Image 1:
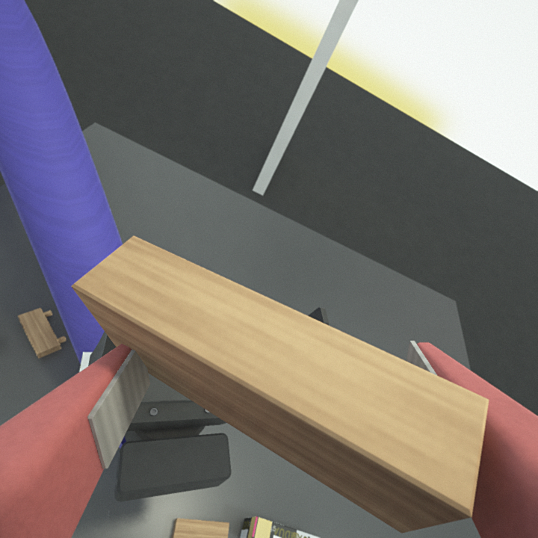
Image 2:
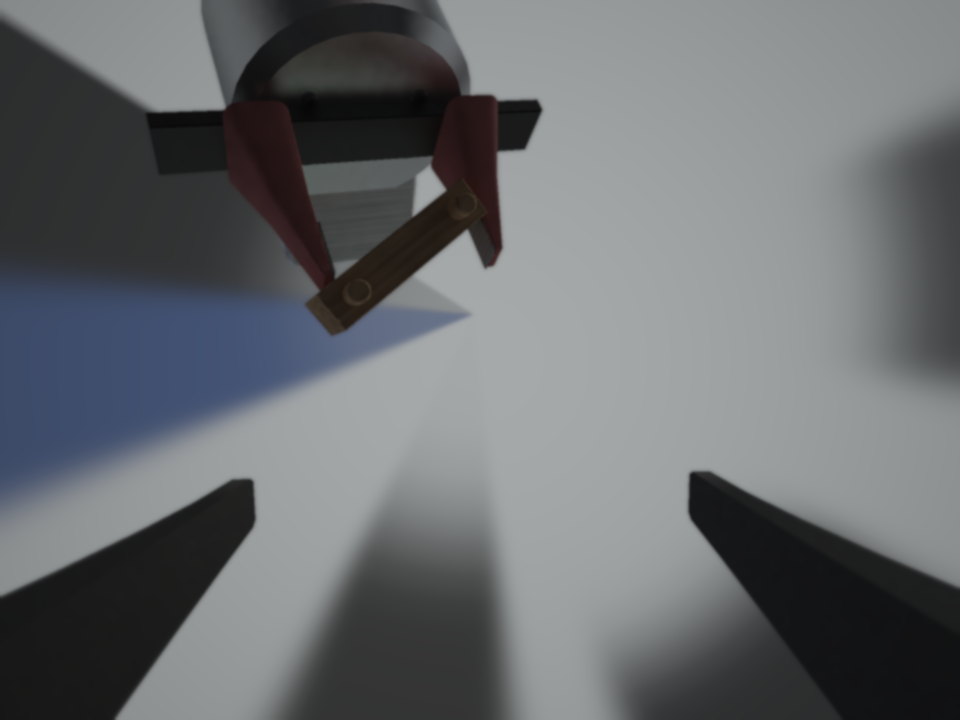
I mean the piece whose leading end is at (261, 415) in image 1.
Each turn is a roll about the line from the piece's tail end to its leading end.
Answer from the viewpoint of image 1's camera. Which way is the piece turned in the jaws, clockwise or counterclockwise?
clockwise
